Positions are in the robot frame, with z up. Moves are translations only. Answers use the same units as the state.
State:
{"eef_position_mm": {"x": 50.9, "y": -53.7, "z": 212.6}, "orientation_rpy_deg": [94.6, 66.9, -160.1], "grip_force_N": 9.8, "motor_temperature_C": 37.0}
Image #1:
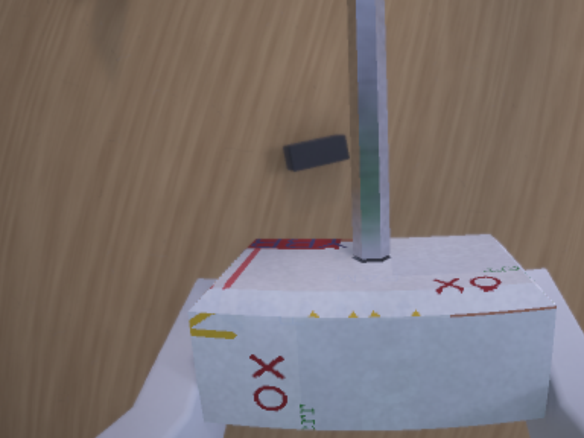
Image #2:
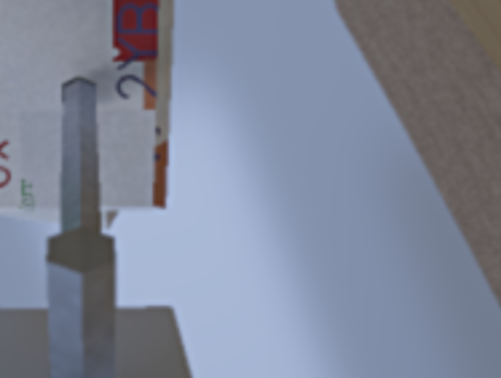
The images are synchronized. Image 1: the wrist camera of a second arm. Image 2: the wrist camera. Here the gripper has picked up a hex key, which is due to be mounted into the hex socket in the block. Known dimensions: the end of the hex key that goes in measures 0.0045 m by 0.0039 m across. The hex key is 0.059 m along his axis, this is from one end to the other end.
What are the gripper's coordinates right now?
{"x": 50.9, "y": -53.7, "z": 212.6}

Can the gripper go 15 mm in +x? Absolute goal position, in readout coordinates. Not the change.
{"x": 65.9, "y": -53.7, "z": 212.6}
